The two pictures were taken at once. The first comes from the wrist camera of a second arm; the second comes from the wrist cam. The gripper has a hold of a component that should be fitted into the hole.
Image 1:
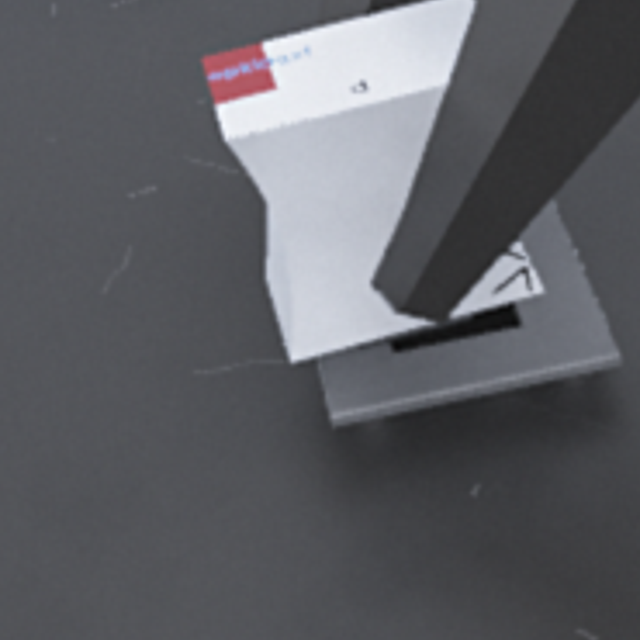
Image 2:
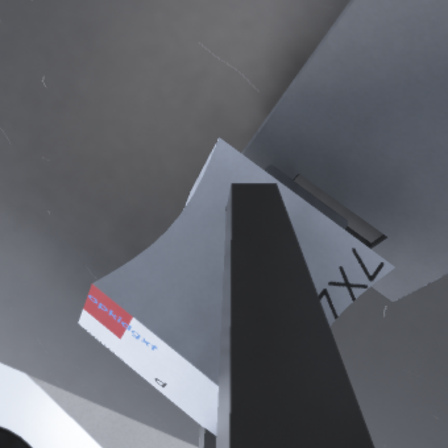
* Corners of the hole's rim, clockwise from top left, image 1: [384, 319], [509, 293], [521, 325], [393, 352]
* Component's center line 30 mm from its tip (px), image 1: [367, 128]
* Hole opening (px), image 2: [333, 213]
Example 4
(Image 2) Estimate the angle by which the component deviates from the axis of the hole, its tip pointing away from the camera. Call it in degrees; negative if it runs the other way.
2
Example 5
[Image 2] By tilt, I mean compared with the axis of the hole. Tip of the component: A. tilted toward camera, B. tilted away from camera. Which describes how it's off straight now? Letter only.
B
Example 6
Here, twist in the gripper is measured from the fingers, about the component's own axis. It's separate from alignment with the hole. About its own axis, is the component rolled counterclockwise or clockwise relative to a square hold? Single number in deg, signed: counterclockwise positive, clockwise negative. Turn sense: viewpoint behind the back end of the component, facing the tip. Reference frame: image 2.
-11
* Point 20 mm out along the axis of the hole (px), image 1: [436, 200]
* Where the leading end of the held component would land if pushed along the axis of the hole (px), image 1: [411, 329]
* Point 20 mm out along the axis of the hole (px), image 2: [276, 303]
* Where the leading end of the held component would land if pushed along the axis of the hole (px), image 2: [307, 193]
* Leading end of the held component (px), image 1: [410, 321]
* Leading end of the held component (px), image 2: [303, 199]
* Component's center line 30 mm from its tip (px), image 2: [205, 330]
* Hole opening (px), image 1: [452, 322]
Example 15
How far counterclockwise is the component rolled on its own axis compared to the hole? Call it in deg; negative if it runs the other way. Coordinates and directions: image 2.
3
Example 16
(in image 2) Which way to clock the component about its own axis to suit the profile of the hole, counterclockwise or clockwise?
Clockwise
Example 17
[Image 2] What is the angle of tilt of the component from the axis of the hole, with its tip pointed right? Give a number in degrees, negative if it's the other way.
2
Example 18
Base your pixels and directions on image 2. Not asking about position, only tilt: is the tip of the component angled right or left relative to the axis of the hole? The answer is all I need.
Right
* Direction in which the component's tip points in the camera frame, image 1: [0.12, 0.71, 0.69]
